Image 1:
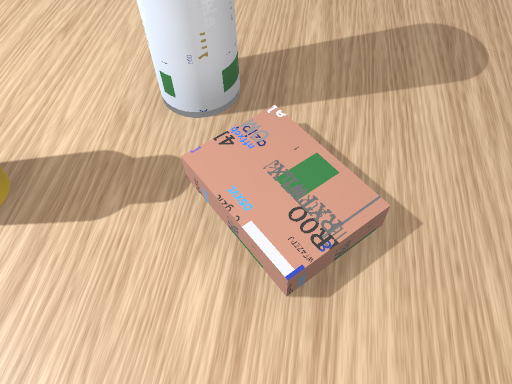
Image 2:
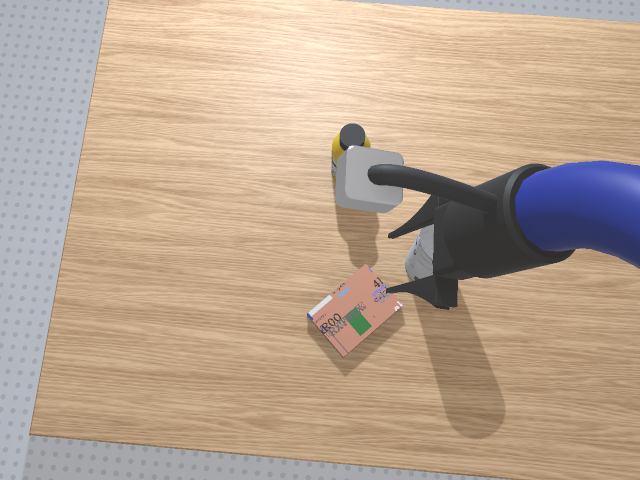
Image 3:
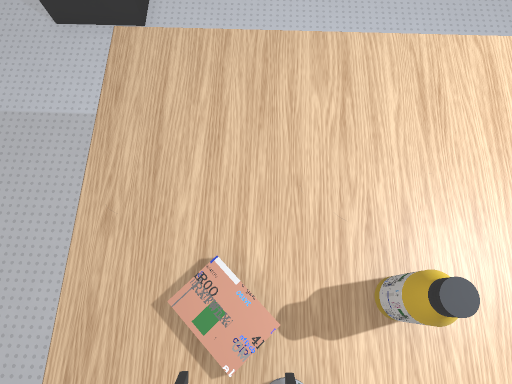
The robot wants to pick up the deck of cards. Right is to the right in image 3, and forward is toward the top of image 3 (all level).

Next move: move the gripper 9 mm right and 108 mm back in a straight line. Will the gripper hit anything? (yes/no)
no
